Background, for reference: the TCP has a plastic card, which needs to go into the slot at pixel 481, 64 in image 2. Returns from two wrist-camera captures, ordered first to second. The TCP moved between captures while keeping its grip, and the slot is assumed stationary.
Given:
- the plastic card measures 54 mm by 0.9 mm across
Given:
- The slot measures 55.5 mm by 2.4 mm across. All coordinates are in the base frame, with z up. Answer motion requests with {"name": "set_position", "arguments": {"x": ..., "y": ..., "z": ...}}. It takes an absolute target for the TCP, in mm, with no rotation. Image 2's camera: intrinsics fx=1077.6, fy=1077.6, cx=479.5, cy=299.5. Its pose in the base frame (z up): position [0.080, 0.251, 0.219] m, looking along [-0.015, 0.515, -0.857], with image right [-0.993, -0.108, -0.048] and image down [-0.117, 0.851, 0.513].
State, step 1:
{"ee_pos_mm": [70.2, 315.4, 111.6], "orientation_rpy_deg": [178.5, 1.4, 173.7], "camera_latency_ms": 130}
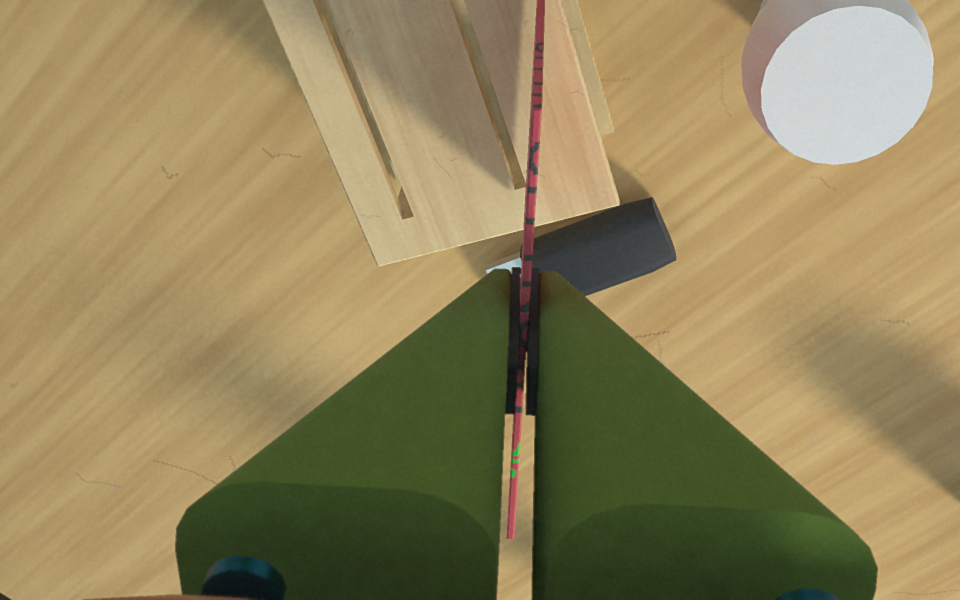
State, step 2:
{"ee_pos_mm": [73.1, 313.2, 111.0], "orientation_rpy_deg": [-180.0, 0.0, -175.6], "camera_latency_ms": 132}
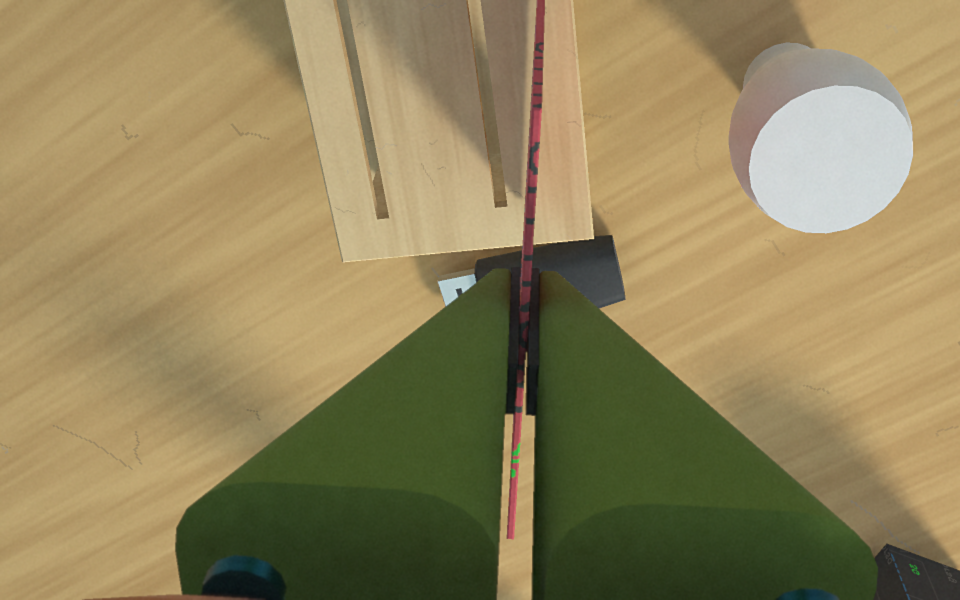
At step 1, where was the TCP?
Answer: [70.2, 315.4, 111.6]
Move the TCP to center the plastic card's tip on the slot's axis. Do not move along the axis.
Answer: {"name": "set_position", "arguments": {"x": 82.4, "y": 313.9, "z": 111.0}}
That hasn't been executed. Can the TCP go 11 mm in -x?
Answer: {"name": "set_position", "arguments": {"x": 62.1, "y": 313.2, "z": 111.0}}
